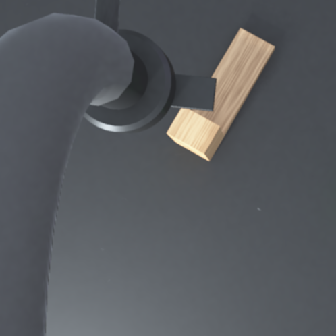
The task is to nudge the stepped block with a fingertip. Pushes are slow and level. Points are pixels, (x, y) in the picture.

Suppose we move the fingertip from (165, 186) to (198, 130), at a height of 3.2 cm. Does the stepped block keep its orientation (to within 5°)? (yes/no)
yes
